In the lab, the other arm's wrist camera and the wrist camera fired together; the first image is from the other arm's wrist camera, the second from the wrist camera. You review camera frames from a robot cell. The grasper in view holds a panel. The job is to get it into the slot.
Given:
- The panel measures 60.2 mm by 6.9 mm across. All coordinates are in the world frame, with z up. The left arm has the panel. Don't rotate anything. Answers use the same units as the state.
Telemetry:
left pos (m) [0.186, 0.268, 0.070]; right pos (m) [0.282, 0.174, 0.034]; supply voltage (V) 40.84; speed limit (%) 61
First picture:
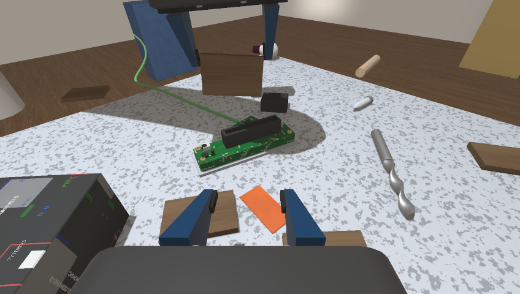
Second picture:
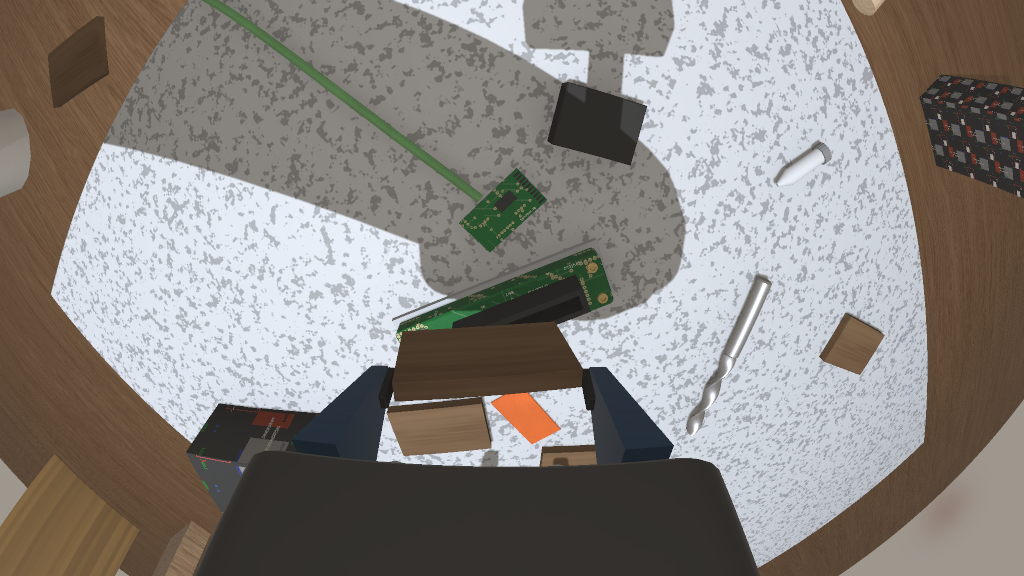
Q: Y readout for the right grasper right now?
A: 0.174
